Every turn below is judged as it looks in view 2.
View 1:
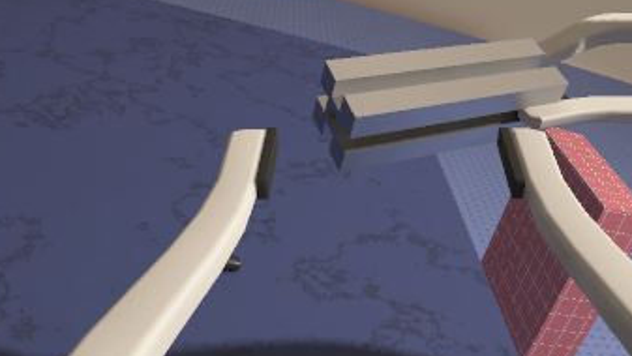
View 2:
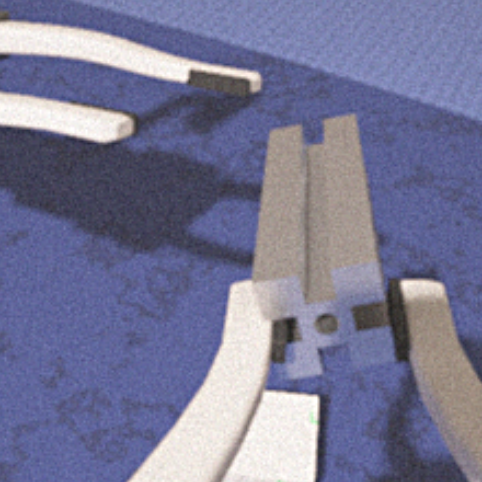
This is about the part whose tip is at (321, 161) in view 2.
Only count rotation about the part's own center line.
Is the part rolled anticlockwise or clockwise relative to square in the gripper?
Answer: Anticlockwise
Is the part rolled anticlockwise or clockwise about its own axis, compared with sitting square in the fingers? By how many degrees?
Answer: Anticlockwise, 12 degrees
